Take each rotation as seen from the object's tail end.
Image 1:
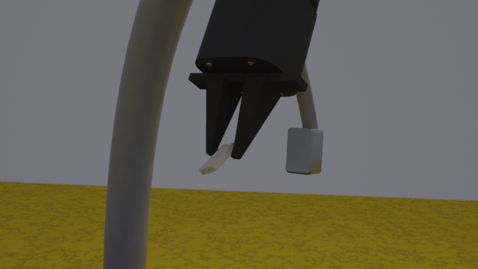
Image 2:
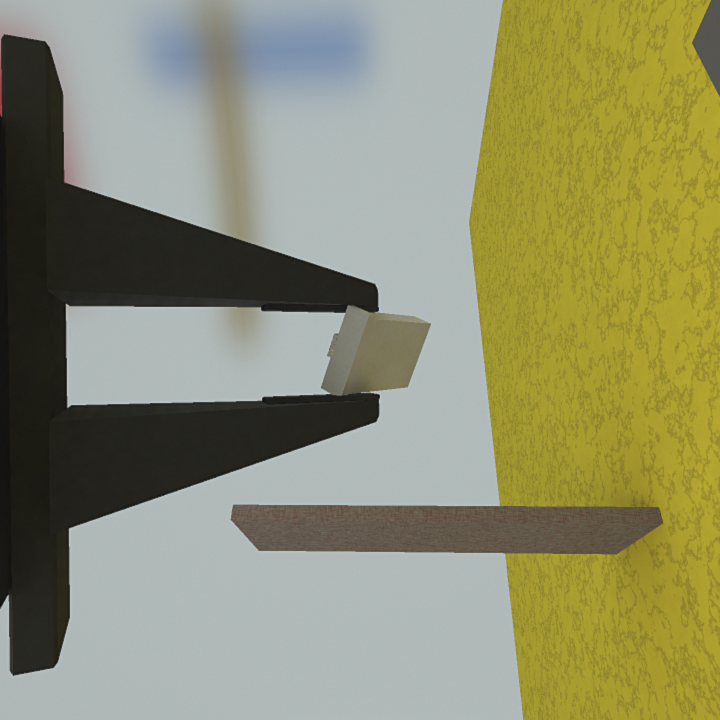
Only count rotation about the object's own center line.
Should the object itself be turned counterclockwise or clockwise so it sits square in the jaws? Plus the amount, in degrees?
counterclockwise, 23°
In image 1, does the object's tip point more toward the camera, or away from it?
toward
